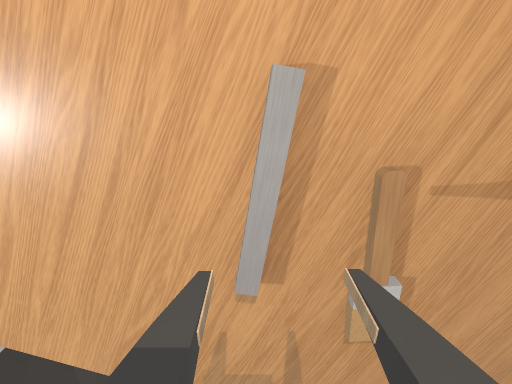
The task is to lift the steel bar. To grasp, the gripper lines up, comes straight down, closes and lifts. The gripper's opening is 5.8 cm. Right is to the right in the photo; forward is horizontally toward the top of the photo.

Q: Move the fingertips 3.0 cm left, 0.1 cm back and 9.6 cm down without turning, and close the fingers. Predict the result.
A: A finger hits the steel bar on the way in.
